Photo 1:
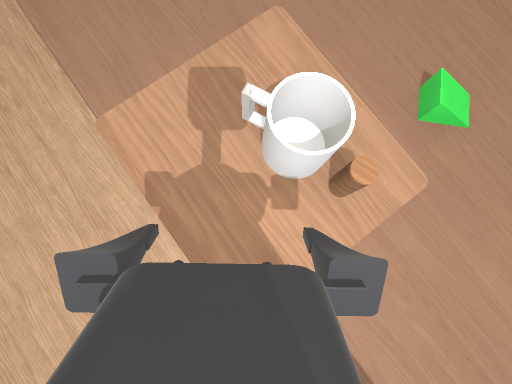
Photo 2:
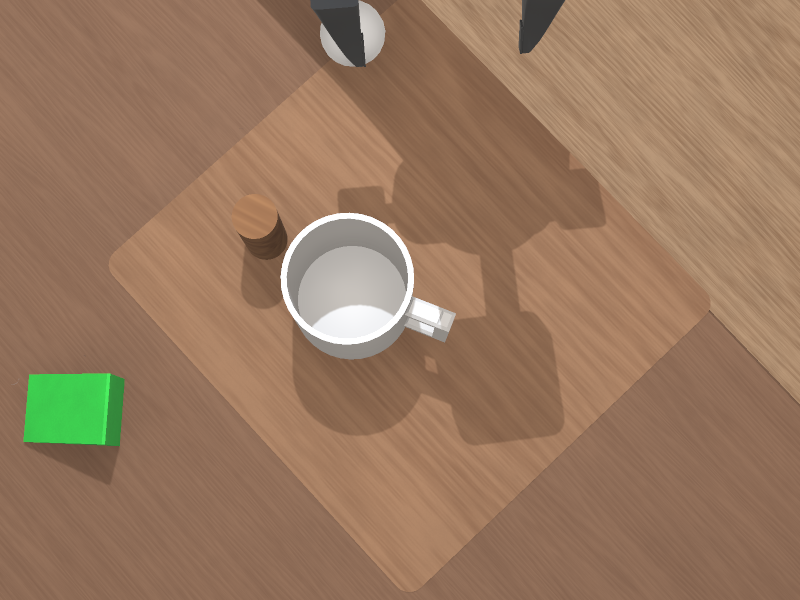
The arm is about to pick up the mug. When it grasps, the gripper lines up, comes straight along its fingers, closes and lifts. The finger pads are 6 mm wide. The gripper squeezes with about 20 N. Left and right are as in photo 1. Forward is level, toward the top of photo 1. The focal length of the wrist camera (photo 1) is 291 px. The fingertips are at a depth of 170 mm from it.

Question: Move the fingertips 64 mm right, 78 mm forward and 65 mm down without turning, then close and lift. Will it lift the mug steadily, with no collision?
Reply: No.
